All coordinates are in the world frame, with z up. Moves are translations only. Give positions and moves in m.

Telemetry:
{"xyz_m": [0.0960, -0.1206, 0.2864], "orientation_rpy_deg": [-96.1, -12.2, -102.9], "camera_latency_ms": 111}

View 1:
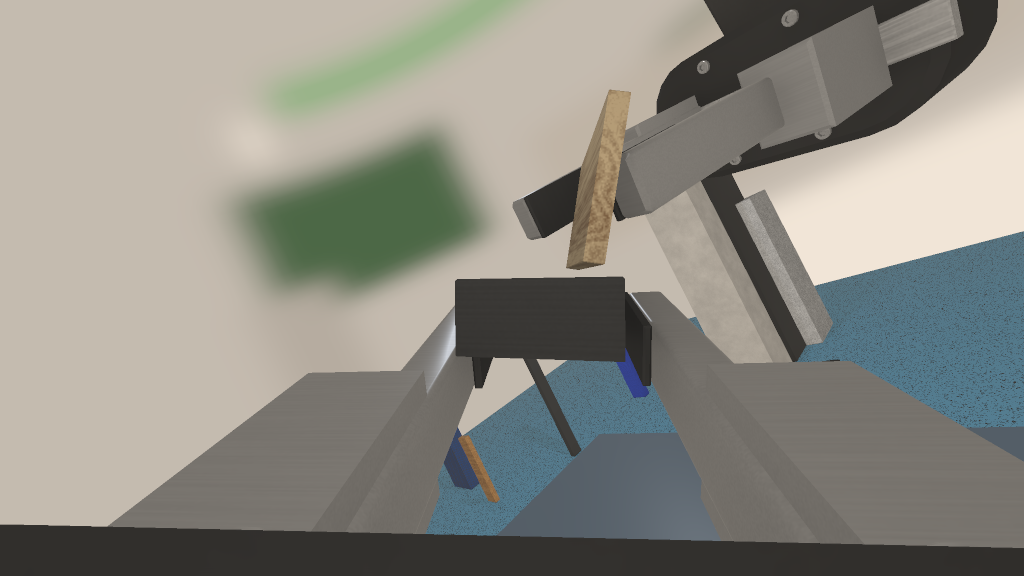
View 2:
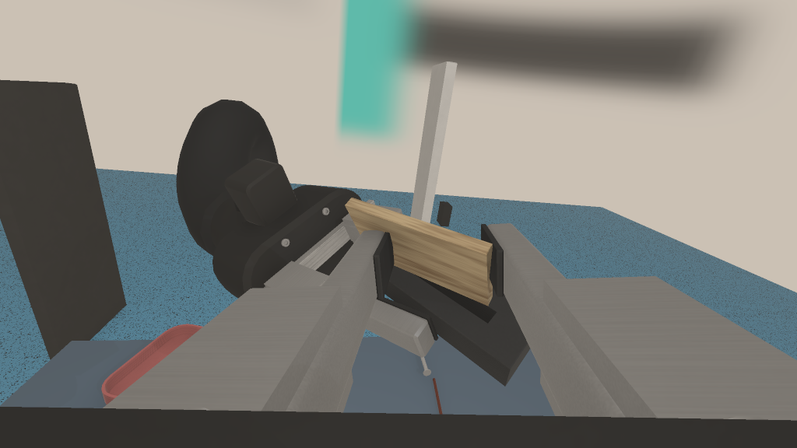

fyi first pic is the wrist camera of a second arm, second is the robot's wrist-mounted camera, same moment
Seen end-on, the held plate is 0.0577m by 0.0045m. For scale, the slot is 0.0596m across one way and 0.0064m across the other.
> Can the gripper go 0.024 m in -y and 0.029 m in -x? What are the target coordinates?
[0.0670, -0.1446, 0.2864]
